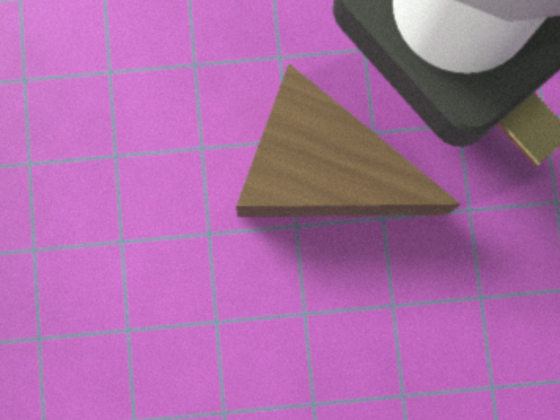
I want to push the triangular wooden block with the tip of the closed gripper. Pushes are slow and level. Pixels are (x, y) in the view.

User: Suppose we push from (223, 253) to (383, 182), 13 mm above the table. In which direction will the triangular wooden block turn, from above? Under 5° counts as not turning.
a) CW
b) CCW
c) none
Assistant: b
